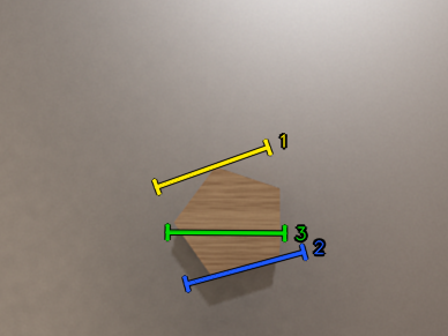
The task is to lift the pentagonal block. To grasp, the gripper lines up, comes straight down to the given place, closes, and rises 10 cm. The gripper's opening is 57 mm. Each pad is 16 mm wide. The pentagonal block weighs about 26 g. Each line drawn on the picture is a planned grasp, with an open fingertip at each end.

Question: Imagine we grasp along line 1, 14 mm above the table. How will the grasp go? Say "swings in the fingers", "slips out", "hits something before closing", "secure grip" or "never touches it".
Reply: slips out
